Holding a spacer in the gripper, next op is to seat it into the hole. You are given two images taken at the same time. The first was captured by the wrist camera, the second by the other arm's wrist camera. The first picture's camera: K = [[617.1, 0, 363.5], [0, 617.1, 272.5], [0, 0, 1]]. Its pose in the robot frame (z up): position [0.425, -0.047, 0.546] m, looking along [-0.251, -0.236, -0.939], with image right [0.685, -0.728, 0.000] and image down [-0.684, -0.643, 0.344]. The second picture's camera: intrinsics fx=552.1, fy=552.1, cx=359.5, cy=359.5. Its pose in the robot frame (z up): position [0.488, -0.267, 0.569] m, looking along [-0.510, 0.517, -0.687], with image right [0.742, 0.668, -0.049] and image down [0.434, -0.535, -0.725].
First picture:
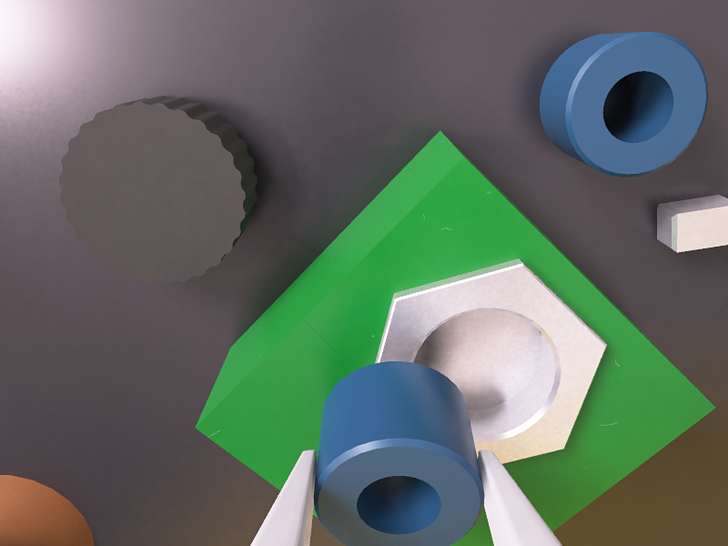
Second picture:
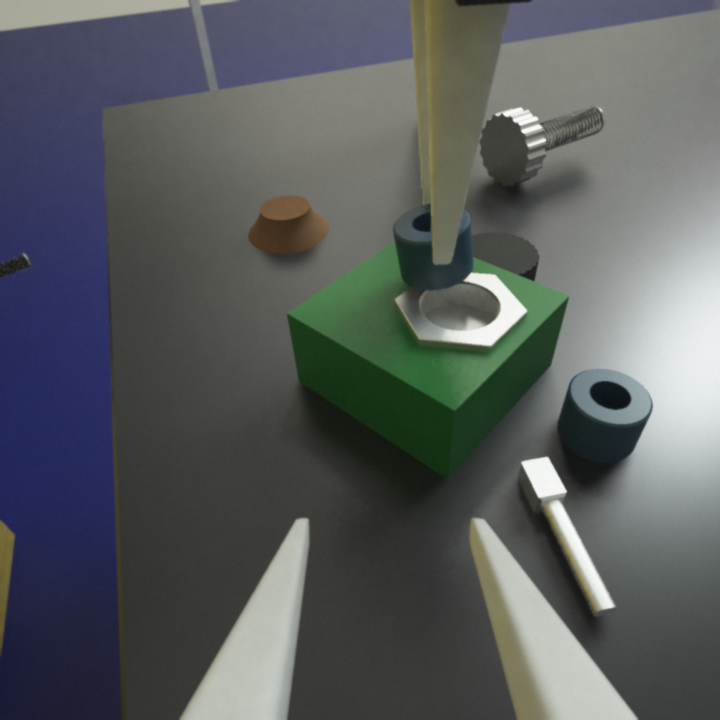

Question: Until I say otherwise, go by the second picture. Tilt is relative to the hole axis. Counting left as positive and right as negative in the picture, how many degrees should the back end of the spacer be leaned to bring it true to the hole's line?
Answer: -8.6°

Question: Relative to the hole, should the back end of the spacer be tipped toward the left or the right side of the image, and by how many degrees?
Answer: Toward the right side, 8.6 degrees
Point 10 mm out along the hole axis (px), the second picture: (461,284)
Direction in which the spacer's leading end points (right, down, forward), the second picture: [0.20, 0.72, 0.67]
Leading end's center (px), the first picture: (394,420)
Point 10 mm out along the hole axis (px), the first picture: (493,403)
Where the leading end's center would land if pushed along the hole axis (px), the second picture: (436,277)
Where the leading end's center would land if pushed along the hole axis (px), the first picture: (393,407)
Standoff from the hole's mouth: 5 mm
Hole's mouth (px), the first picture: (484,378)
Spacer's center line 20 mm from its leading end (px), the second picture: (431,226)

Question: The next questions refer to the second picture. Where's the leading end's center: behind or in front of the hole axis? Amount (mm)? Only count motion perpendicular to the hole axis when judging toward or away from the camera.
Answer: Behind, 18 mm

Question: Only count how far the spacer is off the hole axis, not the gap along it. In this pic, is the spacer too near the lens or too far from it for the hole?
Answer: Too far
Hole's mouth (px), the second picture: (459,304)
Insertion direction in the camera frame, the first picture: [0.00, -0.34, 0.94]
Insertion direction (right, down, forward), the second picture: [0.05, 0.72, 0.69]
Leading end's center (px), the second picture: (436,268)
